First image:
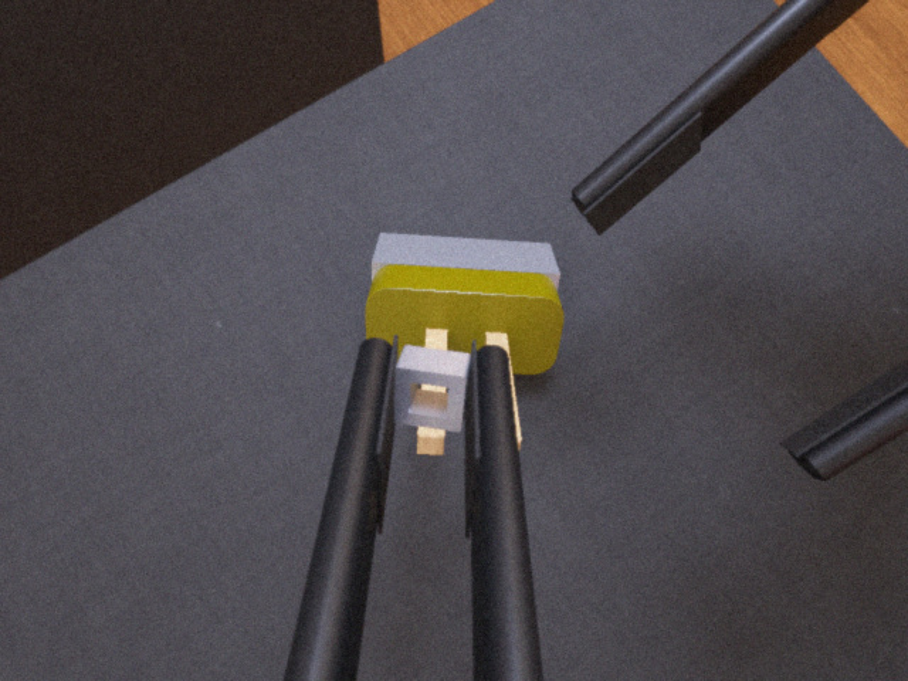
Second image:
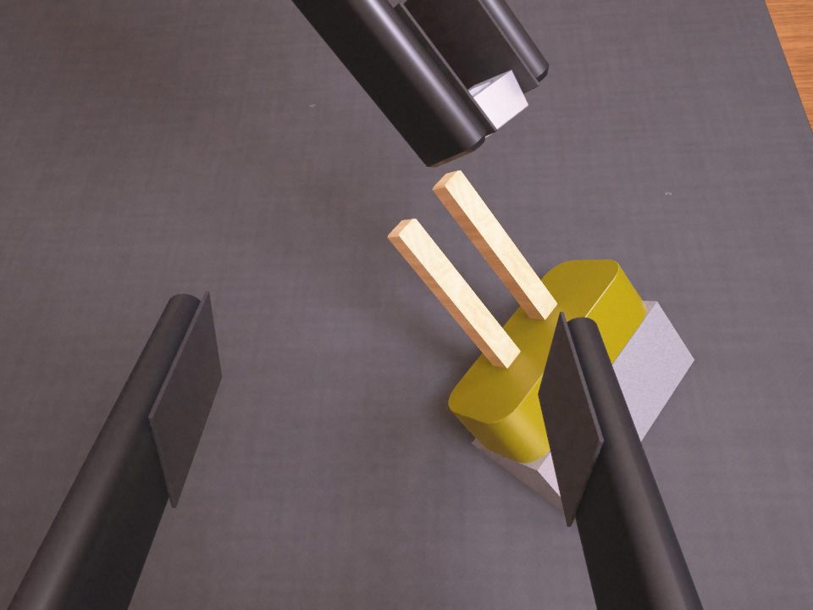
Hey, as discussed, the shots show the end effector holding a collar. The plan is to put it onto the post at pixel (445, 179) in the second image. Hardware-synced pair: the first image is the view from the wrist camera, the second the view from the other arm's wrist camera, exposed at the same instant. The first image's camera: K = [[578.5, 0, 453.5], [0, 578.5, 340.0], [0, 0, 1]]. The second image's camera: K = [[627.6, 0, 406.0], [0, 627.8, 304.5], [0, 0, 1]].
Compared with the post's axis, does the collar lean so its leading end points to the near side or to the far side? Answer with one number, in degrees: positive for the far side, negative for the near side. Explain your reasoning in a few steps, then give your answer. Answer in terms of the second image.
If it were straight, the collar would be seen about 76° from end-on
It's seen about 80° from end-on
Its rear end leans 80 - 76 = 4° to the far side, so its leading end points to the near side
So: -4
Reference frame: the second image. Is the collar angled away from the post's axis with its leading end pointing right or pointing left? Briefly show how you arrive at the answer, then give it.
Leading end at (489, 127)
10 mm back along its center line: (470, 90)
If it were straight, that would be at (466, 93)
The difference has a component of 5.2 px right
At about 4.24 px/mm, that's 5.2 / 4.24 = 1.2 mm
Its rear end leans asin(1.2 / 10) = 7° that way, so its leading end points left
So: Left
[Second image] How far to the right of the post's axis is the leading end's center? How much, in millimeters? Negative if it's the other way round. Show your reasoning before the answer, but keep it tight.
Leading end at (489, 127), post at (445, 179)
Gap along the axis ≈ 11.6 mm
Pushed straight on, it lands at (514, 163)
Its miss has a component of 64.7 px right
Scale that way ≈ 3.65 px/mm
Offset = 64.7 / 3.65 = 17.7 mm
So: 17.7
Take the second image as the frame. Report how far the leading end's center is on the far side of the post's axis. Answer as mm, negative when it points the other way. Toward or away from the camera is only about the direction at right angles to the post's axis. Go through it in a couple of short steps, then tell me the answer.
The second image: leading end at (489, 127), post at (445, 179)
The first image: leading end at (436, 376), post at (430, 445)
Let g be the gap along the axis, d the offset away from the second image's camera, and s the offset to the right in the second image
s ≈ 17.7 mm
In the second image it looks 3.5 mm out along the axis: 0.96 g + 0.27 d - 0.01 s = 3.5
In the first image it looks 0.4 mm across the axis (right is positive): -0.55 d - 0.83 s = 0.4
Solving: g = 11.5 mm, d = -27.4 mm
So: -27.4
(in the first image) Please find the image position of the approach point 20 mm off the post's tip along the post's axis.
(427, 500)
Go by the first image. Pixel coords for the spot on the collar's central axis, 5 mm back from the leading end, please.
(432, 388)
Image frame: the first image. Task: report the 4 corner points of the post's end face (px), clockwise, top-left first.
(419, 436), (442, 437), (441, 454), (418, 453)
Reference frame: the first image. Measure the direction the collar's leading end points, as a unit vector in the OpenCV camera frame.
[0.14, -0.52, 0.85]
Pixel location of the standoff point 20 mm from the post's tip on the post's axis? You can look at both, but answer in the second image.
(405, 125)
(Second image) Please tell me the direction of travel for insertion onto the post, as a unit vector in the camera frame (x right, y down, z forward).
[0.60, 0.70, 0.38]
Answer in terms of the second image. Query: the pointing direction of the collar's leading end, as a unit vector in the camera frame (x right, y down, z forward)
[0.50, 0.79, 0.34]
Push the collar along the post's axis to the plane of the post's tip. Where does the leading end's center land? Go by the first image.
(437, 349)
